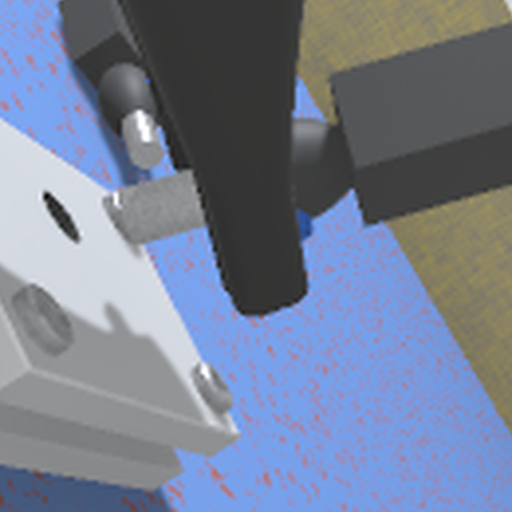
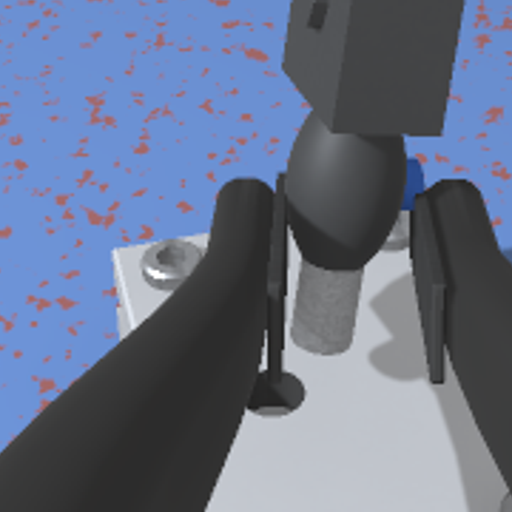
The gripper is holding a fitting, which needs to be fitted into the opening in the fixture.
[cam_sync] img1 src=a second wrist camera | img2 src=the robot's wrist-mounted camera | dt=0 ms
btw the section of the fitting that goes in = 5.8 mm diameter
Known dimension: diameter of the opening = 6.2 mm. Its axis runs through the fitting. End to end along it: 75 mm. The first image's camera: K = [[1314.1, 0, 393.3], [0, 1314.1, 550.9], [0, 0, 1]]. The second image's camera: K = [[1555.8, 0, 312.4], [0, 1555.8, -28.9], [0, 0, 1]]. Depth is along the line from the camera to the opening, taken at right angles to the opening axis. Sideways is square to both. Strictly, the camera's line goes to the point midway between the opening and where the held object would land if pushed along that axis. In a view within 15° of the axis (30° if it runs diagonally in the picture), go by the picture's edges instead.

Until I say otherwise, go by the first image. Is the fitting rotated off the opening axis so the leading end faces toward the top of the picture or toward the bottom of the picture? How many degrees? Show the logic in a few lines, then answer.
Leading end at (126, 218)
30 mm back along its center line: (408, 137)
If it were straight, that would be at (378, 58)
The difference has a component of 85.0 px toward the bottom of the picture
At about 10.41 px/mm, that's 85.0 / 10.41 = 8.2 mm
Its tail end leans asin(8.2 / 30) = 16° that way, so its leading end points toward the top of the picture
Answer: Up, 16°
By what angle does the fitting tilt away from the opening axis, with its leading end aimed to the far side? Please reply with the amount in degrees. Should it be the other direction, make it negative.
-6
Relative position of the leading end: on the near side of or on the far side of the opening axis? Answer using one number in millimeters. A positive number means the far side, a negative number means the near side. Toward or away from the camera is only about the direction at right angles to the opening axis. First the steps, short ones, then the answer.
The first image: leading end at (126, 218), opening at (61, 217)
The second image: leading end at (320, 340), opening at (272, 392)
Let g be the gap along the axis, d the offset away from the first image's camera, and s the offset downward in the first image
s ≈ 3.5 mm
In the first image it looks 5.4 mm out along the axis: 0.96 g + 0.26 d = 5.4
In the second image it looks 4.5 mm across the axis (right is positive): -0.64 d + 0.77 s = 4.5
Solving: g = 6.4 mm, d = -2.8 mm
Answer: -2.8
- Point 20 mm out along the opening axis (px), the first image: (222, 114)
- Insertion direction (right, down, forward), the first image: [-0.86, 0.48, 0.18]
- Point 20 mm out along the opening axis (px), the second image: (269, 224)
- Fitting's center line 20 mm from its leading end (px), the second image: (352, 138)
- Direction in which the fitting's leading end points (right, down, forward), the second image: [-0.14, 0.96, 0.25]
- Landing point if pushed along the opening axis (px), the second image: (320, 391)
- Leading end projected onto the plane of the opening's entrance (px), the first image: (75, 250)
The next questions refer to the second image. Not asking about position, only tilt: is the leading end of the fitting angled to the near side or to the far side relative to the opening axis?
Near side
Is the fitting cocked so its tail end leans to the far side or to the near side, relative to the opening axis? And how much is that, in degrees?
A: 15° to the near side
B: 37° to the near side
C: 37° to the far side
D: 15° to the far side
D
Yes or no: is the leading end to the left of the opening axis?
No
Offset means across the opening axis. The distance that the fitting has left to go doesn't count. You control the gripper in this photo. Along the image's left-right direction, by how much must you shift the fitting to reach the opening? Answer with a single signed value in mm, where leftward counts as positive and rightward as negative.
+4.5 mm
